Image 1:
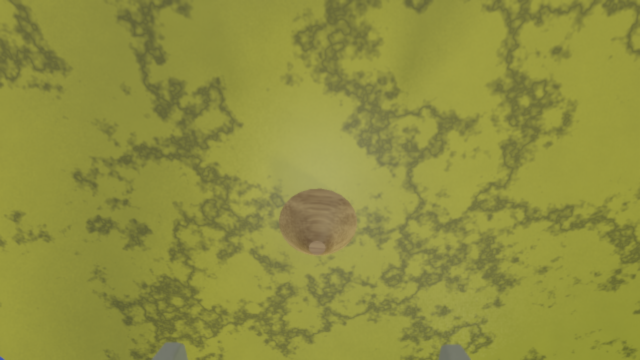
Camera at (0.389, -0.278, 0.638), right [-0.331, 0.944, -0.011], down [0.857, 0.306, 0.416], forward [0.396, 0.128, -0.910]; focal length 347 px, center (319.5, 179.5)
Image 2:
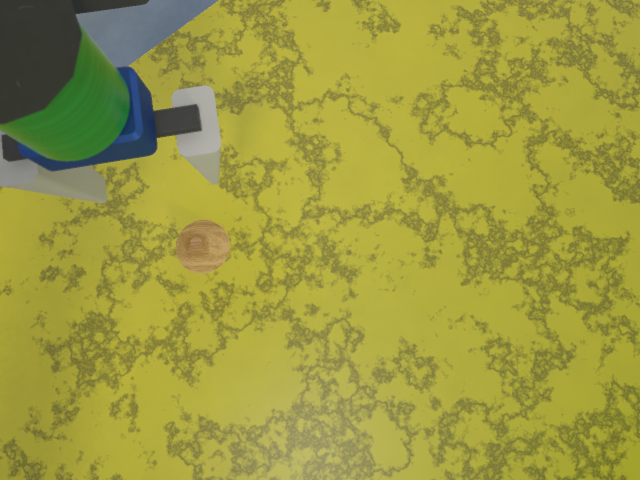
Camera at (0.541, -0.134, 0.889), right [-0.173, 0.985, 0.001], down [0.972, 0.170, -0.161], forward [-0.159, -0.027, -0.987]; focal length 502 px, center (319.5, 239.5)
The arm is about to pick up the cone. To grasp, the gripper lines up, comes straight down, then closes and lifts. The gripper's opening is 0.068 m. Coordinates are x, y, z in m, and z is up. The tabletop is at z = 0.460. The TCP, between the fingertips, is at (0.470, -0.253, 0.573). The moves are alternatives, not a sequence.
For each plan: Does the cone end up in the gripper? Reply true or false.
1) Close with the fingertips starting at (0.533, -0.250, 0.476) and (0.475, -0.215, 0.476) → false
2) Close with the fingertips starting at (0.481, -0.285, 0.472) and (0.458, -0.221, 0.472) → false
